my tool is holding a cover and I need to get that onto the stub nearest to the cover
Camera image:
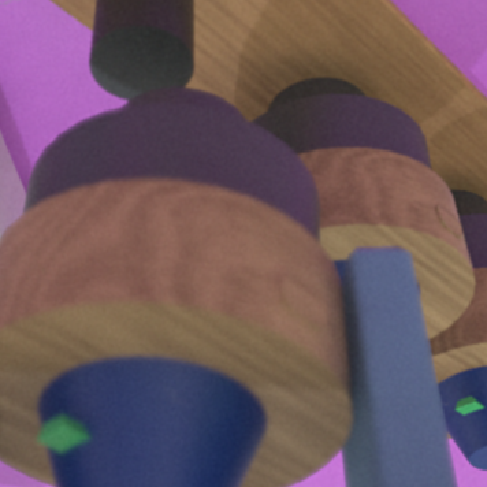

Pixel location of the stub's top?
(141, 65)
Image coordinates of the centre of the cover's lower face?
(181, 140)
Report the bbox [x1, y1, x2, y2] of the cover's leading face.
[110, 85, 252, 188]
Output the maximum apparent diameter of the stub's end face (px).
105
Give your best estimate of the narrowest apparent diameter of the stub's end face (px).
76
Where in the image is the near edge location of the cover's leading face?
(184, 85)
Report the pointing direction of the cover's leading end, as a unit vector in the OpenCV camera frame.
[0.04, -0.66, 0.75]
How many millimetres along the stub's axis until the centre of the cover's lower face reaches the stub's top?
12.9 mm
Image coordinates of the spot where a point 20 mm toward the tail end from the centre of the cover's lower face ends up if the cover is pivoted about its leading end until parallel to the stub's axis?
(180, 252)
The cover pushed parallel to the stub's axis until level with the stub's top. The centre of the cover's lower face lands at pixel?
(181, 80)
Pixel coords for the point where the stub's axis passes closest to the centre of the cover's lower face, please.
(138, 126)
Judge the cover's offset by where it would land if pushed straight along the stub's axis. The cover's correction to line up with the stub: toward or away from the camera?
Toward
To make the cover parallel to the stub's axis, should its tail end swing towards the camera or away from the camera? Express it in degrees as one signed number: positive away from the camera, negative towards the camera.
4
